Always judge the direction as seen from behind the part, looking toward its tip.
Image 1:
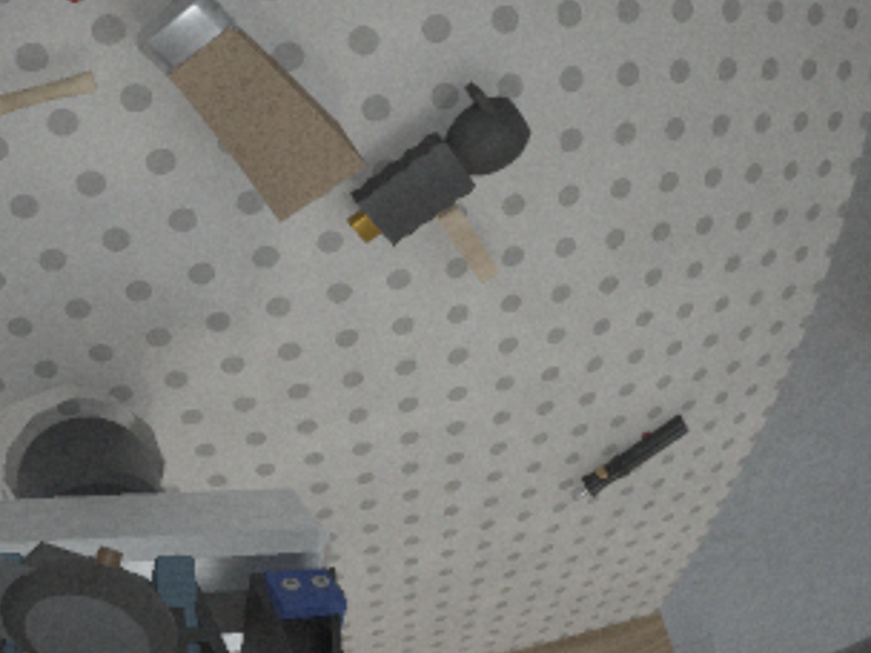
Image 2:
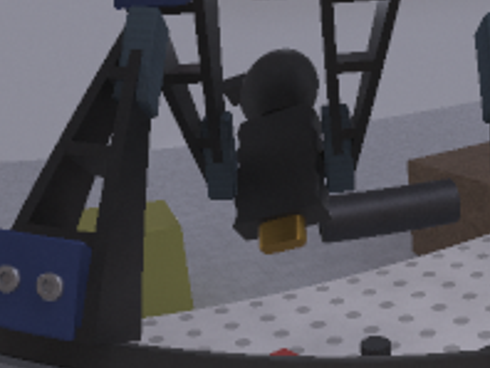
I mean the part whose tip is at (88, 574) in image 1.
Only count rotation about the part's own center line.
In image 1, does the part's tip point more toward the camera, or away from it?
Away
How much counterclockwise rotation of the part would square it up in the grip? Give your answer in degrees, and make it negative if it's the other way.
18
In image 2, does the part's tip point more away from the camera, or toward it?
Toward
